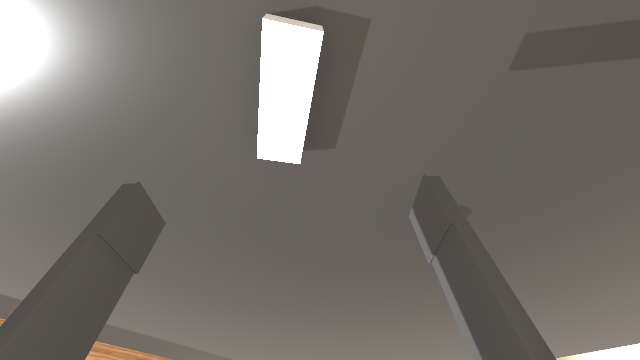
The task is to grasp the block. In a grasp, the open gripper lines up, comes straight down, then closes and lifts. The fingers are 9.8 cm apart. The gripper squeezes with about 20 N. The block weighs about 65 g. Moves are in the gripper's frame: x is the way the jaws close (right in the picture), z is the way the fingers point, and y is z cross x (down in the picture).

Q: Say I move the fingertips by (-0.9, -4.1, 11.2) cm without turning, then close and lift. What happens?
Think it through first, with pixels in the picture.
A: Open fingertips: (197, 23) and (357, 21)
Their height above the table: 1.2 cm
Way in: clear.
The fingers overlap it by 0.8 cm from their tips.
Width at the pads: 3.7 cm
Once gripped, the pads press on it head-on.
Weight: about 65 g
Center of mass: (285, 99), 4.6 cm horizontally from the middle of where it's gripped
The pads can hold that.
Answer: It's held firmly, and lifts cleanly.
